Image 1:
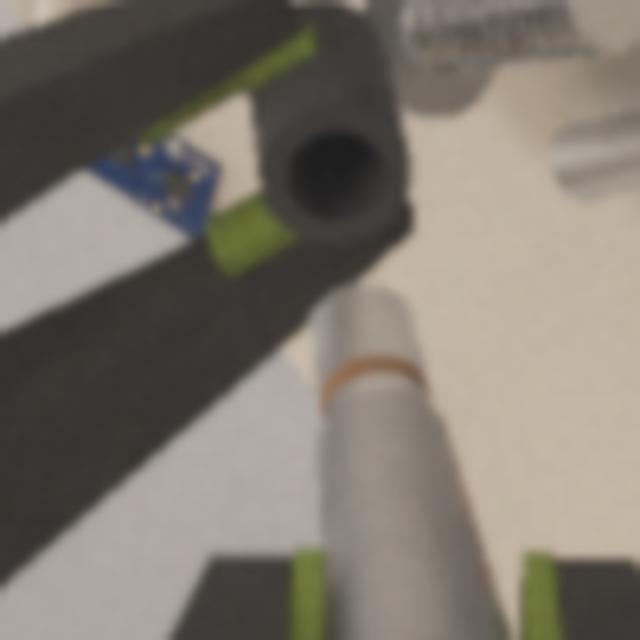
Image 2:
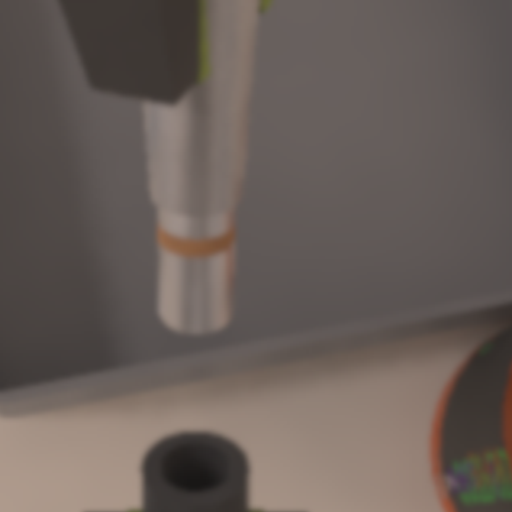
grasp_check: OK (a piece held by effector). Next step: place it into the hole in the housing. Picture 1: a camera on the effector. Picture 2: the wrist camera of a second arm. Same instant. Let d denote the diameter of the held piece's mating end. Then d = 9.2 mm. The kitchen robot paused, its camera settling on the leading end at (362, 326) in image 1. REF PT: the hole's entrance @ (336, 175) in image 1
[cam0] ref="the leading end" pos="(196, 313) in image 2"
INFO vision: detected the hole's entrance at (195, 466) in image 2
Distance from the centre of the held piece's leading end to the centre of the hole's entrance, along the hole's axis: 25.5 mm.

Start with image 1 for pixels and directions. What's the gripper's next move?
It's lined up and straight, so push it straight in.
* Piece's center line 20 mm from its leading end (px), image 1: (387, 467)
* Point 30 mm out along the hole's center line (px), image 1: (368, 354)
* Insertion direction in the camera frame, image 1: [-0.08, -0.46, 0.89]
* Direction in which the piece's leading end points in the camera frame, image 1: [-0.08, -0.46, 0.88]
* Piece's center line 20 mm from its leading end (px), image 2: (196, 170)
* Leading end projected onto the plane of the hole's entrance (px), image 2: (196, 467)
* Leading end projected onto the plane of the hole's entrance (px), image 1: (335, 177)
